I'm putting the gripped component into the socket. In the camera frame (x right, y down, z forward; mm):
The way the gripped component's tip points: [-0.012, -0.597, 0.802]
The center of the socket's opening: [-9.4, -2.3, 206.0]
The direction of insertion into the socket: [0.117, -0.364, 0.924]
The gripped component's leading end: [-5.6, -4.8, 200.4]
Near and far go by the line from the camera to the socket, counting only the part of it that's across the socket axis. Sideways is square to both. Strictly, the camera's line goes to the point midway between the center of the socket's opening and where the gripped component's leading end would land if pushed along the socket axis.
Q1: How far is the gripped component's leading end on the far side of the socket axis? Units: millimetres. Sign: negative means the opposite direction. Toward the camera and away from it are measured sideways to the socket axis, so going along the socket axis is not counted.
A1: -5.7
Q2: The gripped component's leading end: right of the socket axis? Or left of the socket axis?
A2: Right
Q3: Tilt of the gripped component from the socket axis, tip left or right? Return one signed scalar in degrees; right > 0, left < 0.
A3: -12
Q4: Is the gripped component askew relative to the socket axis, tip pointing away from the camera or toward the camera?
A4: Toward
